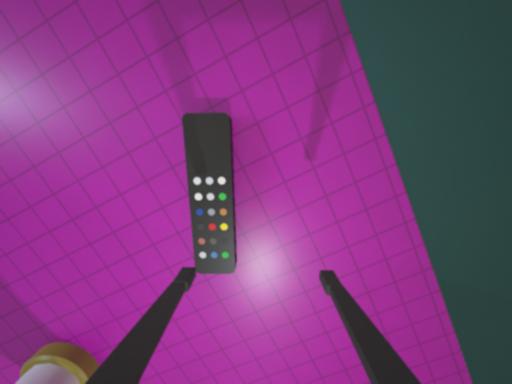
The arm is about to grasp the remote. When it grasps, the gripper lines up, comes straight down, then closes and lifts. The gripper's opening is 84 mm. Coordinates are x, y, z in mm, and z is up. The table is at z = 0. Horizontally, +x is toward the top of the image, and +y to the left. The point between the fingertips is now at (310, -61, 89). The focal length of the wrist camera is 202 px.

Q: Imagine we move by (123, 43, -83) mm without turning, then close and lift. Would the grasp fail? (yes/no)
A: yes
